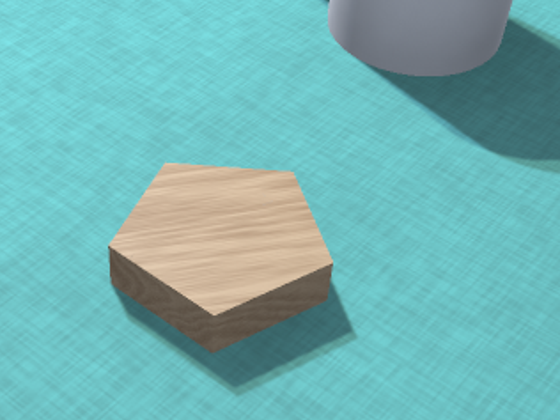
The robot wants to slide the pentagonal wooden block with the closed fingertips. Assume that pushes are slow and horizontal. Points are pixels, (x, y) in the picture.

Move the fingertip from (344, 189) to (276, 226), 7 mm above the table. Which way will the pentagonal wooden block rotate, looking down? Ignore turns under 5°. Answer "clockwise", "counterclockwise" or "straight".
straight
